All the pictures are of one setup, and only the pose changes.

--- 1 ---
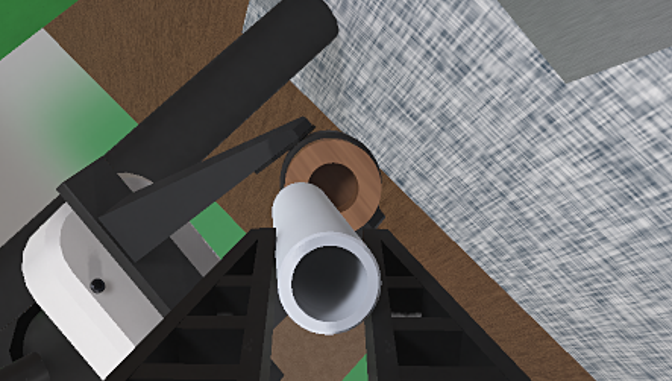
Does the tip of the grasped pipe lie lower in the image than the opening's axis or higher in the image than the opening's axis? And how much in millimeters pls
Lower, 2 mm

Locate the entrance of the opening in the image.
(333, 188)

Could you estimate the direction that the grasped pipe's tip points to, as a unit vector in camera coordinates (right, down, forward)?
[-0.05, -0.05, 1.00]

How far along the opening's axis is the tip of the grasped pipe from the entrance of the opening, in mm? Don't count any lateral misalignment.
Hard to tell from nearly end-on: probably 14 to 36 mm. A side view would help.

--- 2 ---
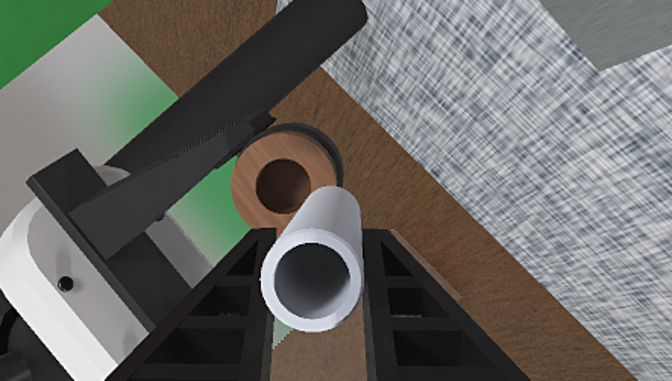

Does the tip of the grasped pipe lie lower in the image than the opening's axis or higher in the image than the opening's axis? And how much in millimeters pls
Lower, 5 mm

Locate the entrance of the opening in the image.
(283, 186)

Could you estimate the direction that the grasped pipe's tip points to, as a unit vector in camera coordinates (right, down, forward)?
[0.06, -0.04, 1.00]

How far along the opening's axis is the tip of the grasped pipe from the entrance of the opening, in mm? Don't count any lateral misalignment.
Hard to tell from nearly end-on: probably 0 to 18 mm. A side view would help.
